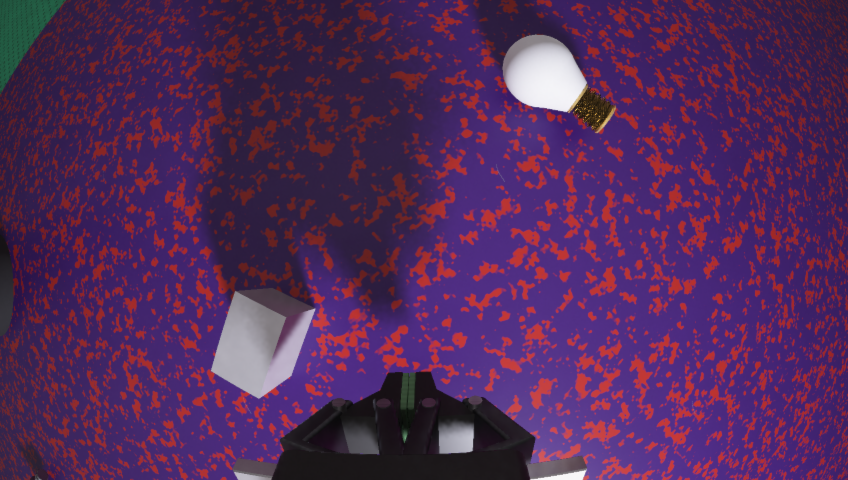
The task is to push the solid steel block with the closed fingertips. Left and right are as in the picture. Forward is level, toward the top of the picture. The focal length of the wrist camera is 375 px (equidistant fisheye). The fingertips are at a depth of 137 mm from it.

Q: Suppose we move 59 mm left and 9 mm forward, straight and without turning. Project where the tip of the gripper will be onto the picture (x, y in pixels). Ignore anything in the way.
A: (268, 360)

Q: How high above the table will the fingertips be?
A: 22 mm

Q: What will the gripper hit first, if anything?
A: The solid steel block
